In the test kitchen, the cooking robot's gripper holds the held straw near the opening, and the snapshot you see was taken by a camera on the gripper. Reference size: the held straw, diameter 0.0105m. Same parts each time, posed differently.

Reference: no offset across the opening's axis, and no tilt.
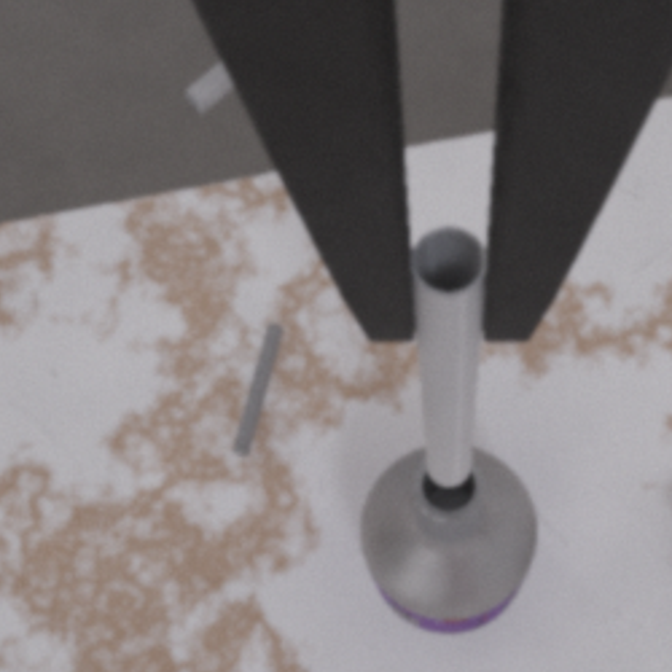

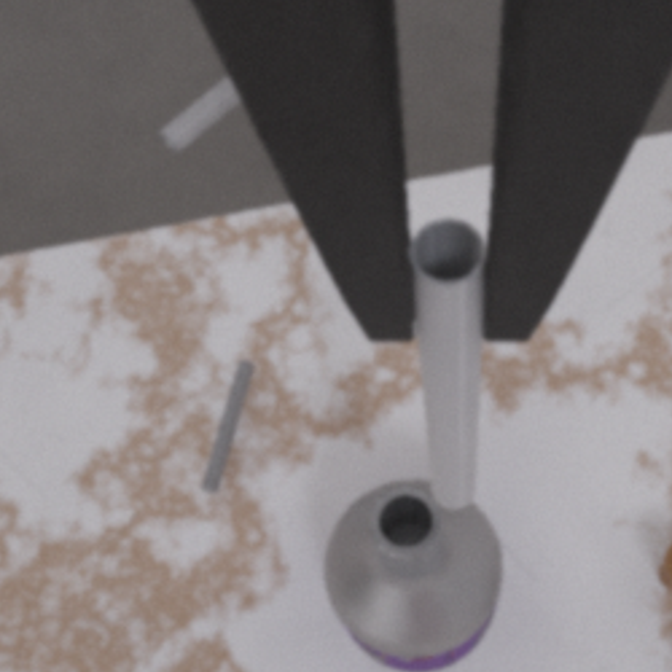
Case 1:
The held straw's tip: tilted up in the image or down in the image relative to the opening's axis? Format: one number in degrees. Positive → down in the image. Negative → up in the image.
1.5
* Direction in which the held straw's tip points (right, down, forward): [0.01, 0.31, 0.95]

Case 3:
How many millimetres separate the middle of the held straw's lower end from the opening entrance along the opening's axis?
Unclear from nearly end-on: about 0 to 25 mm. A side view would help.

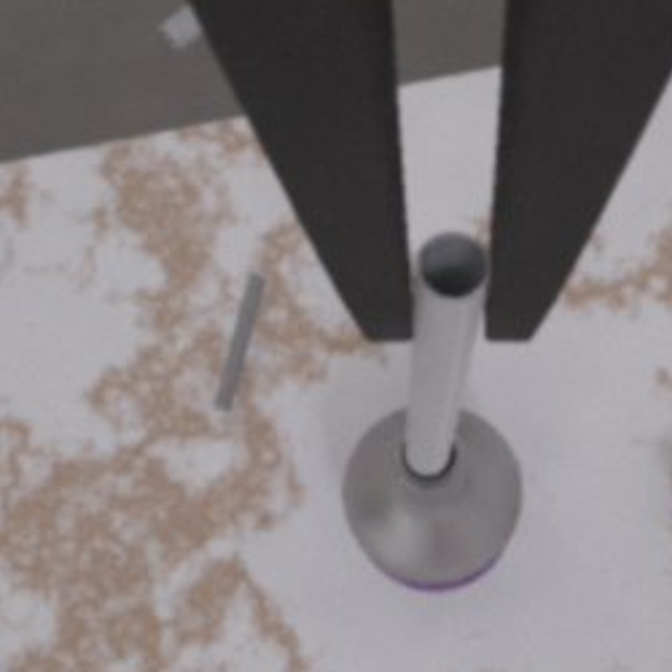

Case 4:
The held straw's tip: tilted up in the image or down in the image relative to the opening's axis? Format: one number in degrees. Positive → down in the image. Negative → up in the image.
2.1
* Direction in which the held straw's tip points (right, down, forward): [-0.05, 0.22, 0.97]

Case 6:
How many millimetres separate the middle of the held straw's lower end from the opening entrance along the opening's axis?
Unclear from nearly end-on: about 0 to 16 mm. A side view would help.

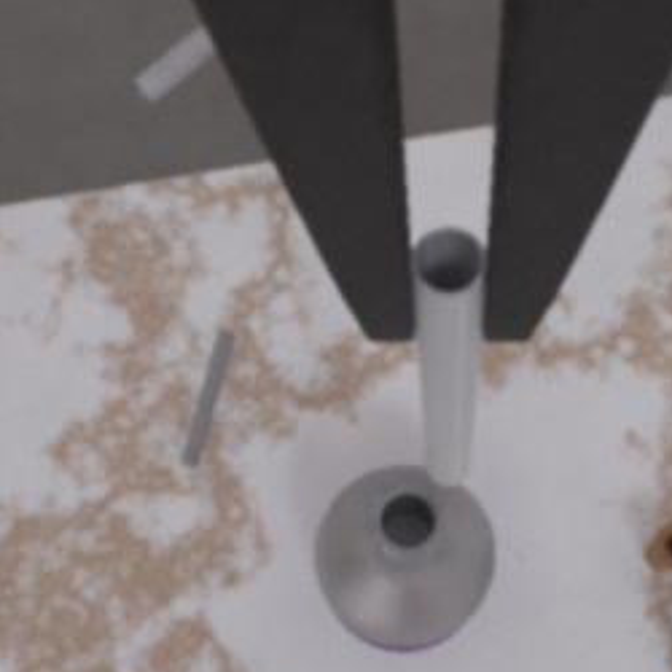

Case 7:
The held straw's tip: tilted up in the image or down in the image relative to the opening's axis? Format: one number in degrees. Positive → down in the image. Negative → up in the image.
1.9
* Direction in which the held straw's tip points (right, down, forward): [0.00, 0.25, 0.97]

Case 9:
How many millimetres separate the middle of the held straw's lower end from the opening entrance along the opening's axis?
Unclear from nearly end-on: about 0 to 19 mm. A side view would help.

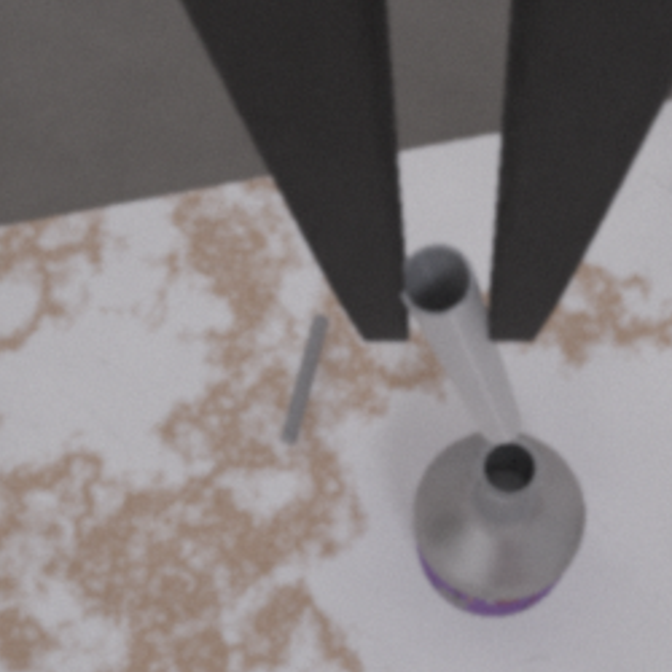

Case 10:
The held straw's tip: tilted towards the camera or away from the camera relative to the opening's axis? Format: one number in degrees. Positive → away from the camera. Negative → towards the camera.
8.1
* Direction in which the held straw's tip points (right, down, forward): [0.13, 0.14, 0.98]

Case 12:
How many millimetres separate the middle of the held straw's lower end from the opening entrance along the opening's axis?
Unclear from nearly end-on: about 4 to 33 mm. A side view would help.

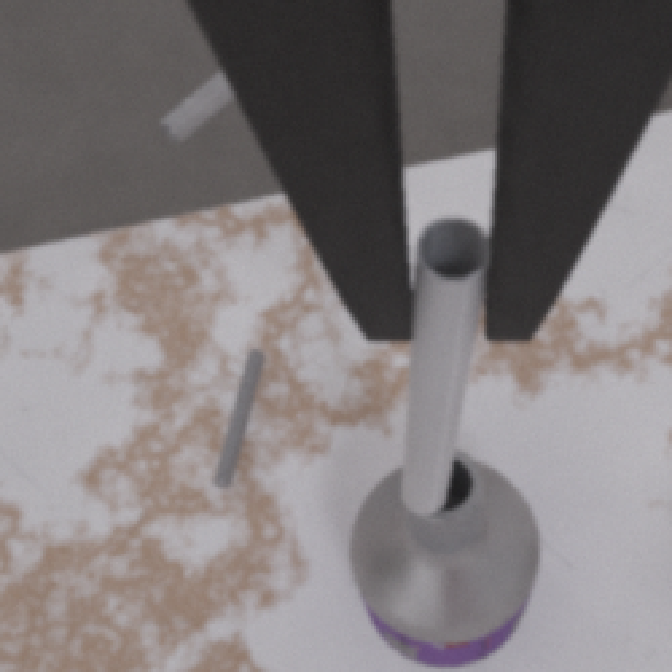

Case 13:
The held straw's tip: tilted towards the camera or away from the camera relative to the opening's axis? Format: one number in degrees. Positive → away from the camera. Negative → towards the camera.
0.2
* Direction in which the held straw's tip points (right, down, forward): [-0.06, 0.33, 0.94]
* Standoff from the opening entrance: 1.0 mm
